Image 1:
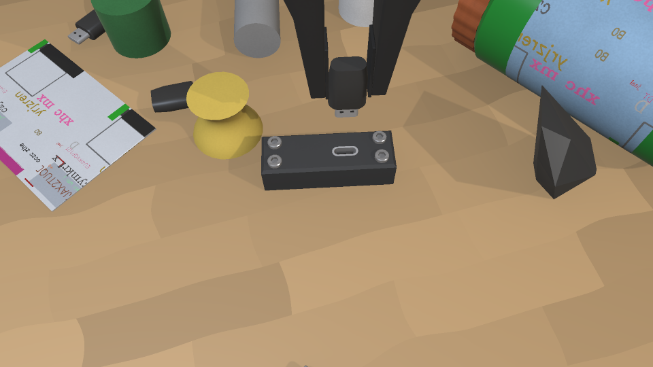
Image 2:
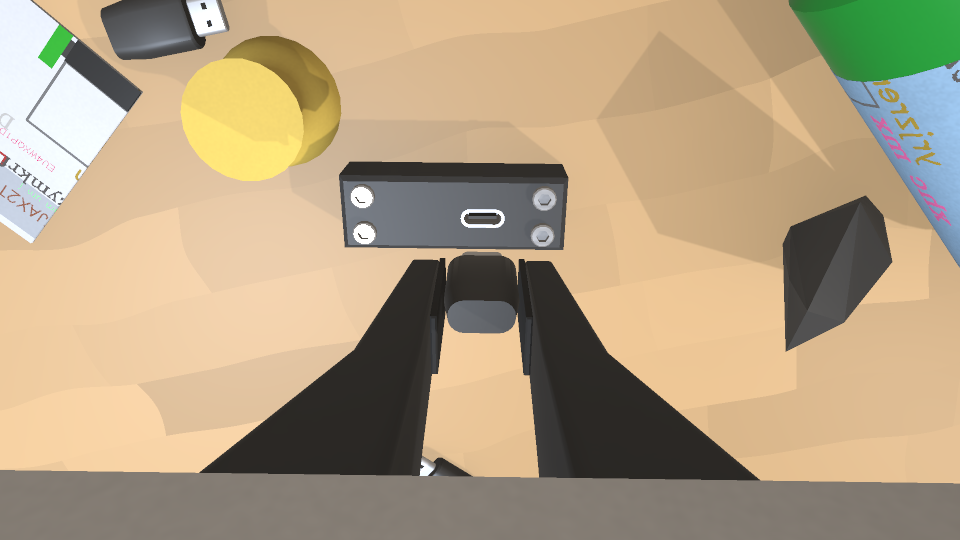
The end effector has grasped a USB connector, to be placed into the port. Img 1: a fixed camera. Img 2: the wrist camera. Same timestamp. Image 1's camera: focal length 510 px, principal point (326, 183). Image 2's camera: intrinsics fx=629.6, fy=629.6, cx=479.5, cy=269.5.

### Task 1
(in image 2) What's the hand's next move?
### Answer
It's lined up and straight, so guide it straight in.
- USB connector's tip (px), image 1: (346, 114)
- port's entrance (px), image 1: (345, 151)
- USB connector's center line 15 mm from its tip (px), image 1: (347, 86)
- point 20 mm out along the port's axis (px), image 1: (346, 120)
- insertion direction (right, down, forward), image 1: [0.01, 0.51, 0.86]
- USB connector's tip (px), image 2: (481, 257)
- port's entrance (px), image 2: (482, 218)
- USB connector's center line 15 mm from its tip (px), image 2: (481, 289)
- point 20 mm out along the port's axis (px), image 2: (482, 250)
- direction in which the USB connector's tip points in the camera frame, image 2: [0.00, -0.40, 0.92]
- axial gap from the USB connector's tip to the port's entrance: 23.2 mm
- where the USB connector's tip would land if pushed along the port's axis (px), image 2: (482, 219)
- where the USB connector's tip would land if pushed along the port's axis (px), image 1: (345, 151)

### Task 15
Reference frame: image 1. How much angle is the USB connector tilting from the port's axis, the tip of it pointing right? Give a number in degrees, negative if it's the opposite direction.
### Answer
0
